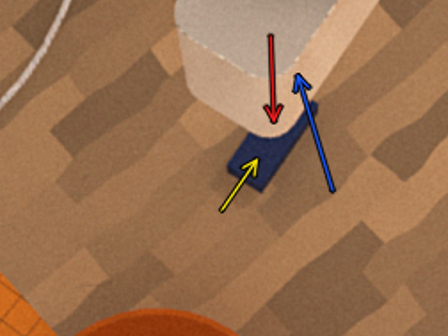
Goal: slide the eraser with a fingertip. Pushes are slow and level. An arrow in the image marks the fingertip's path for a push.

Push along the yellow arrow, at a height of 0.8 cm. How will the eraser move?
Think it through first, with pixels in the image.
The push goes from (221, 210) to (256, 160).
In the image, it goes mostly up.
The center of mass is at (272, 138).
The push's line passes through the center of mass.
Pushing up, through the center of mass, slides it with almost no turn.
Answer: It slides along with almost no turn.
